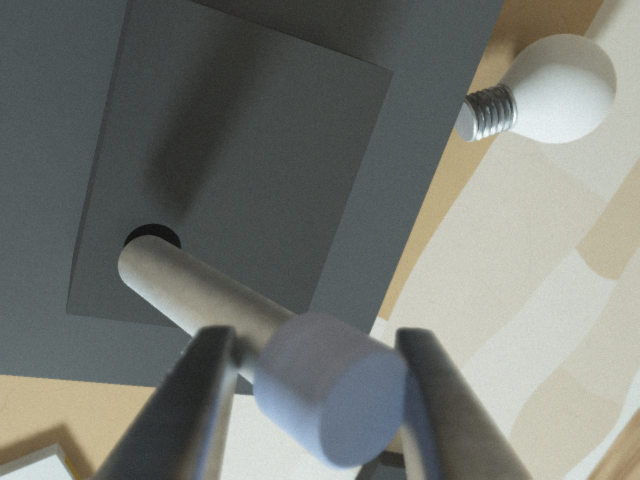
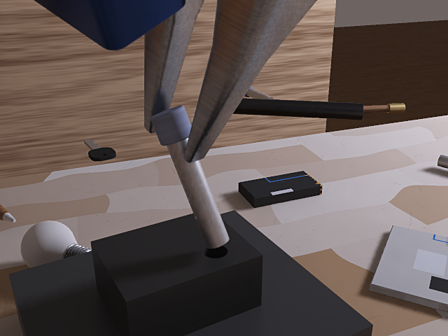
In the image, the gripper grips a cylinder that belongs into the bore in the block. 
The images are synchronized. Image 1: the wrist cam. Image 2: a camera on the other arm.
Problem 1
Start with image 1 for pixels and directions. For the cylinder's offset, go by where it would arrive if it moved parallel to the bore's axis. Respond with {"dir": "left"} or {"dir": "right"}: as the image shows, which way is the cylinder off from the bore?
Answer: {"dir": "left"}
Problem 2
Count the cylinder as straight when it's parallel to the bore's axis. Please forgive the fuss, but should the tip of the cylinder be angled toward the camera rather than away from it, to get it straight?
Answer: Yes
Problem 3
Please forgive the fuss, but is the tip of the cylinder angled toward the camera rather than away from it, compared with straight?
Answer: No
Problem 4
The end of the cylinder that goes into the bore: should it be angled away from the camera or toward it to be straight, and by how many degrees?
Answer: Toward the camera, 6.5°
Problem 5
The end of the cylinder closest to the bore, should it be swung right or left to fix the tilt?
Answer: It should be swung right.
